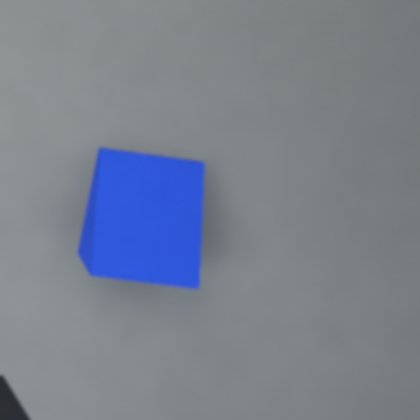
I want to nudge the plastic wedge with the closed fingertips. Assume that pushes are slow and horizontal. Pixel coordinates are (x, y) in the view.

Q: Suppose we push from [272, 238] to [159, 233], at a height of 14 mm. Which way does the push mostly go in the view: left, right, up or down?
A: left

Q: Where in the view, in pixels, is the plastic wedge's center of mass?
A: [141, 228]

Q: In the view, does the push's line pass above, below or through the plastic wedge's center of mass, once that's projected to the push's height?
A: Through it

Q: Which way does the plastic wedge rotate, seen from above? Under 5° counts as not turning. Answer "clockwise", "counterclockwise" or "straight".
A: straight
